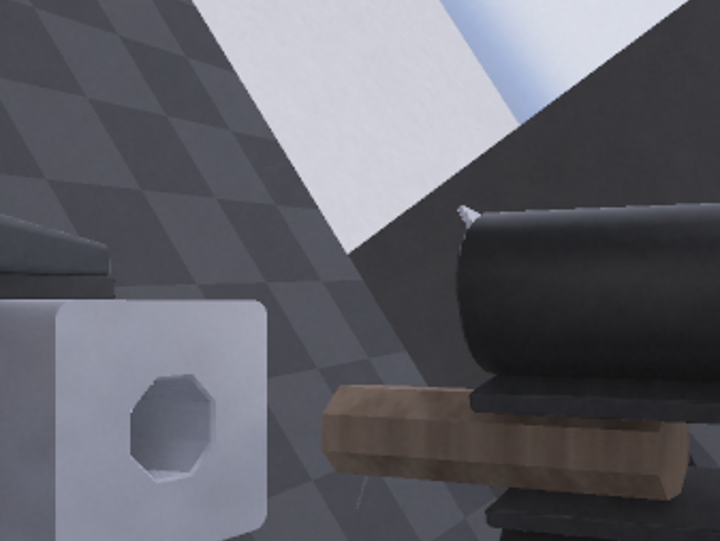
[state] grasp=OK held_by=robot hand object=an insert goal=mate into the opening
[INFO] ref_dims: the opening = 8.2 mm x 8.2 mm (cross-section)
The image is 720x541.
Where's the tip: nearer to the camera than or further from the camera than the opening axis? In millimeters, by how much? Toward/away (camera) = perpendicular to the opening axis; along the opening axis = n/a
further, 12.9 mm
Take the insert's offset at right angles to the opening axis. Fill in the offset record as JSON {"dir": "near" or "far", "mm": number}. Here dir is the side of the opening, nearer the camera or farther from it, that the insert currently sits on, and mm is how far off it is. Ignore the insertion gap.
{"dir": "far", "mm": 12.9}
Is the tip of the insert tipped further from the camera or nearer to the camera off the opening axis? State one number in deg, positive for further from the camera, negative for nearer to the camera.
0.0
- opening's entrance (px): [175, 427]
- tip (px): [349, 427]
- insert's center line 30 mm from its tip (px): [653, 446]
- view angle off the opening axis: 43.1°
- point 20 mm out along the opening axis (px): [375, 441]
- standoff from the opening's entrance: 7.7 mm
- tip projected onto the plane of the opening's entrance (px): [284, 423]
